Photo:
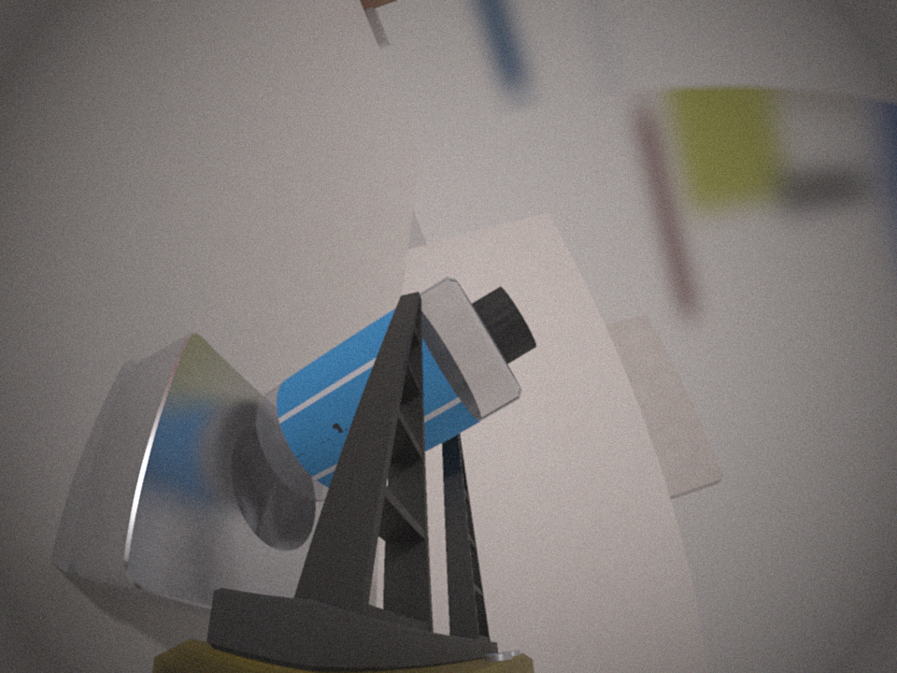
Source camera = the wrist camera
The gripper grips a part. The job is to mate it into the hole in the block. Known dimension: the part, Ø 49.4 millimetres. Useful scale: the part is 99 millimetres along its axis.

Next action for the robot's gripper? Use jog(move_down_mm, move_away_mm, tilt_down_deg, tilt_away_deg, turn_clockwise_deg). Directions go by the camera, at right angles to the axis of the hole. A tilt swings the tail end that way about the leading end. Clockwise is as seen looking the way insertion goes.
jog(13.3, -5.4, 12, 2, 0)
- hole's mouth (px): (278, 485)
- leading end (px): (297, 446)
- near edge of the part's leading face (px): (263, 452)
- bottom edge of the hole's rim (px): (298, 547)
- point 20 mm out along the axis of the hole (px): (318, 476)
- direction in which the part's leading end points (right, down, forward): [-0.85, 0.51, 0.08]
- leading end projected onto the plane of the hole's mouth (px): (276, 451)
